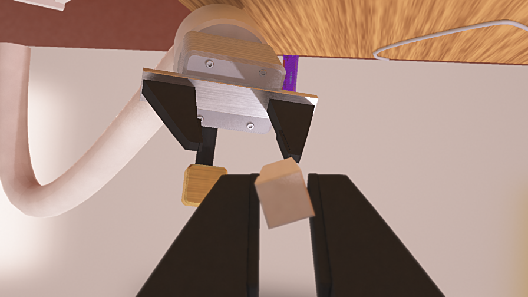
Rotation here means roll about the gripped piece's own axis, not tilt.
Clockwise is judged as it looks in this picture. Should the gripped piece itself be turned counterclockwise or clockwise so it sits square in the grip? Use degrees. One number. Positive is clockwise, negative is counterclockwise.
17
